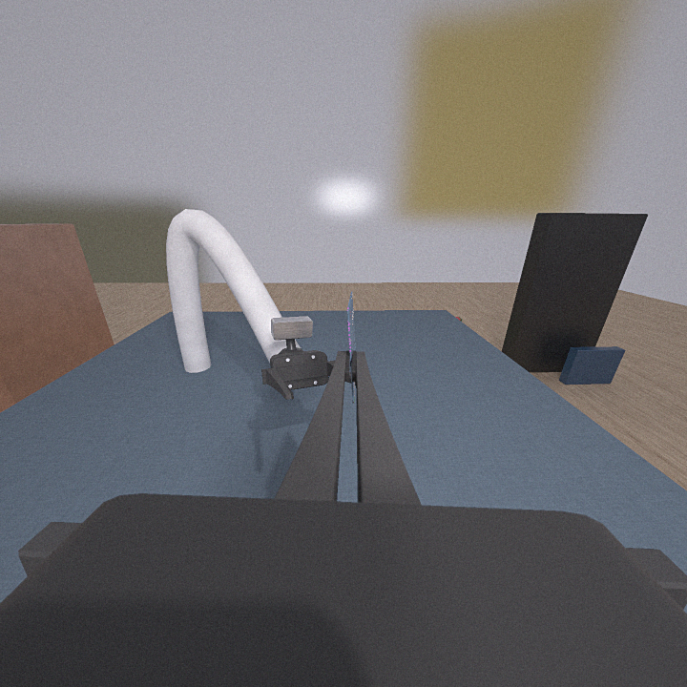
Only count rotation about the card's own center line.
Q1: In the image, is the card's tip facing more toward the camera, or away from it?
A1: away
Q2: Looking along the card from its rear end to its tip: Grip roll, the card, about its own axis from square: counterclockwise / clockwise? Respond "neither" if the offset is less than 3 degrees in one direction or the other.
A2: counterclockwise
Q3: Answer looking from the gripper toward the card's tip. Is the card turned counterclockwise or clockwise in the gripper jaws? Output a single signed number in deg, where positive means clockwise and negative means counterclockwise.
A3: -4.7
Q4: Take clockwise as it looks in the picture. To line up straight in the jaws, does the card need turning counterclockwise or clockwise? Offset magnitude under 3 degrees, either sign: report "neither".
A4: clockwise
